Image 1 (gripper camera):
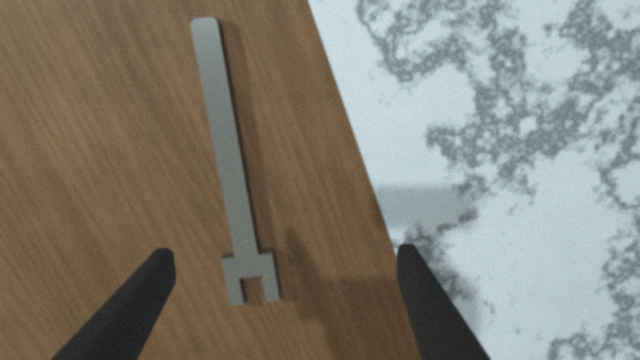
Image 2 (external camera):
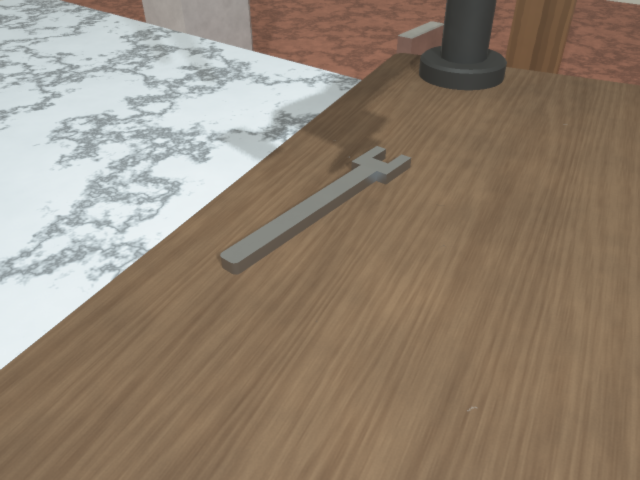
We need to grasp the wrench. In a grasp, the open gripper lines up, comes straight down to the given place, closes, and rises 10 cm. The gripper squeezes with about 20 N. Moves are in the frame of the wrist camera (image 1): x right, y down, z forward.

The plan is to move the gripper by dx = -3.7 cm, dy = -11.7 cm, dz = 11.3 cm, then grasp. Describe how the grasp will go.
A finger catches its edge, and pushes it aside.
